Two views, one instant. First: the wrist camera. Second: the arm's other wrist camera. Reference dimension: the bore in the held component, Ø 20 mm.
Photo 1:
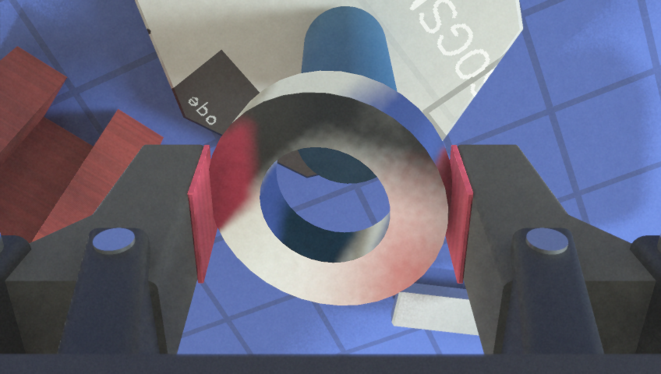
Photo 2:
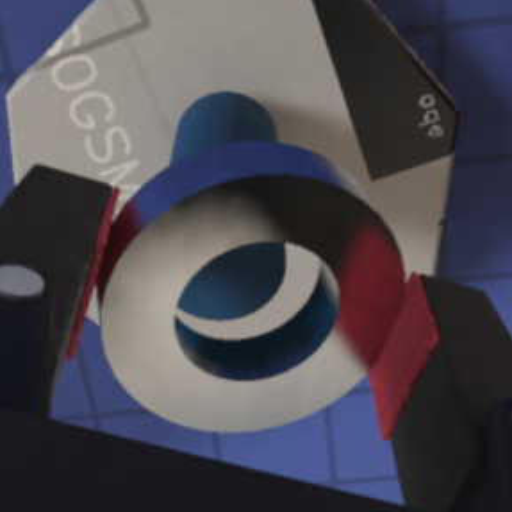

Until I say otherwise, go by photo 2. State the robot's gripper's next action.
Tilt the held component's rear end 12° left and 3° to the near side, pivoting on its leading end. Shift the held component 3 mm left and 3 mm to the far side. Then slide it straight on.
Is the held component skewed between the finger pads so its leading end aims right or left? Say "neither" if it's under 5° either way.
left
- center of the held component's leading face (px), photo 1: (336,179)
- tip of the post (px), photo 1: (350,135)
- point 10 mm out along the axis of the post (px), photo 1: (351,163)
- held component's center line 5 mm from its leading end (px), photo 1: (329,195)
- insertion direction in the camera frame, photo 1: [0.00, -0.50, 0.87]
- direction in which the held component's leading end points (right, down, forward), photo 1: [0.22, -0.49, 0.84]
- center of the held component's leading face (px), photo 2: (242,274)
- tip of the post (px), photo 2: (218,263)
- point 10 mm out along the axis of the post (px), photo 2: (216,301)
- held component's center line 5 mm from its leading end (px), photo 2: (251,297)
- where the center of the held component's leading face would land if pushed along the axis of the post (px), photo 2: (243,244)
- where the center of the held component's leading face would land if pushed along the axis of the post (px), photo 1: (336,155)
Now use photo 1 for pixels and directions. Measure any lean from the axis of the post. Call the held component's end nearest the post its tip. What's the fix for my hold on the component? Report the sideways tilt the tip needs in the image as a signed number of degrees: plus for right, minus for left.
-13°
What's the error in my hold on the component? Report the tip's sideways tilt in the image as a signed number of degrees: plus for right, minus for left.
13°
